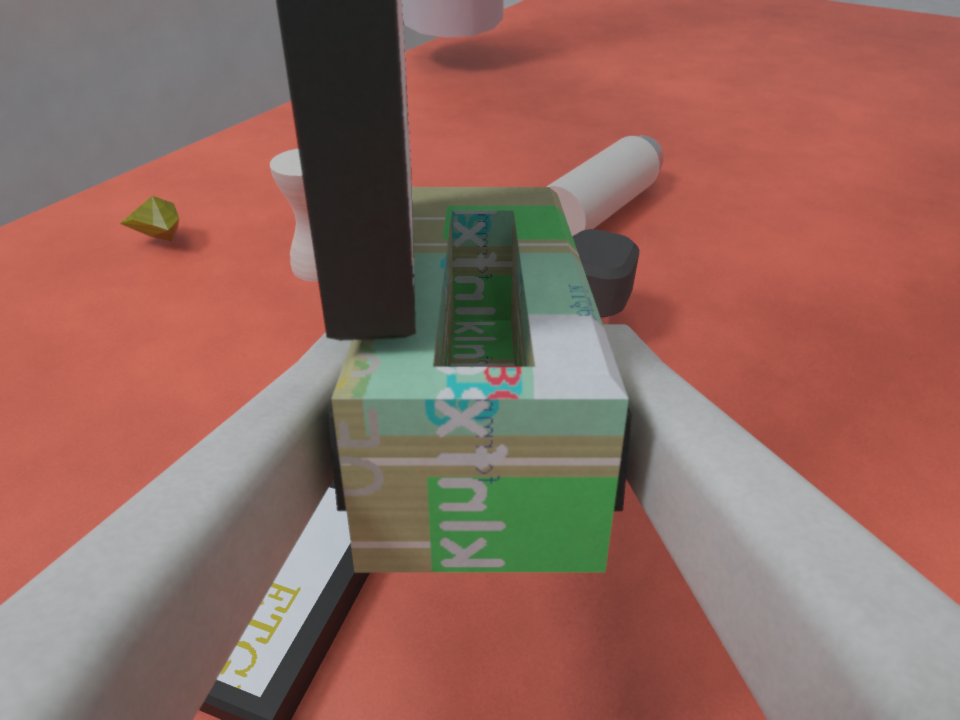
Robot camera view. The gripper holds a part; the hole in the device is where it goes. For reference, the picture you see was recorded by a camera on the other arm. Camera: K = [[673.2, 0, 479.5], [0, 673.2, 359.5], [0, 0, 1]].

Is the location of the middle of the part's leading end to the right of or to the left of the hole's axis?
left
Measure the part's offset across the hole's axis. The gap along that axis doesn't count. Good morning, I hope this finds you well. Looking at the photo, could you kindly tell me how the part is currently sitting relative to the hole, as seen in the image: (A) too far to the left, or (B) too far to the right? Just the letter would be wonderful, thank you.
A
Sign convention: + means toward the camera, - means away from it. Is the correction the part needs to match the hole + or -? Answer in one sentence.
The correction is +.
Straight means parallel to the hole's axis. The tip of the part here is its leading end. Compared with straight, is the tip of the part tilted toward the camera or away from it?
The tip is tilted 5° away from the camera.
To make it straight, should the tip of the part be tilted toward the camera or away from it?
The tip should be tilted 5° toward the camera.
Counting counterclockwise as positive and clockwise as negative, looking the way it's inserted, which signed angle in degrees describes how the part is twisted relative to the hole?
5°
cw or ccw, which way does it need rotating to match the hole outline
cw
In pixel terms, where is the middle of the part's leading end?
[379, 242]
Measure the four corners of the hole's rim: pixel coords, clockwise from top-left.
[451, 210], [513, 210], [535, 366], [432, 366]
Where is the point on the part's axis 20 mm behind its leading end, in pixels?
[368, 114]
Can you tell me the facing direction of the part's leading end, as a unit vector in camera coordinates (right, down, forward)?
[0.00, 0.82, 0.57]
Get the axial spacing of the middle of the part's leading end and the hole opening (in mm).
4.2 mm
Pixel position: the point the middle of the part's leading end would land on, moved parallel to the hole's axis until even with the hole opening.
[381, 266]
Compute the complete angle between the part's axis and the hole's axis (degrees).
5°
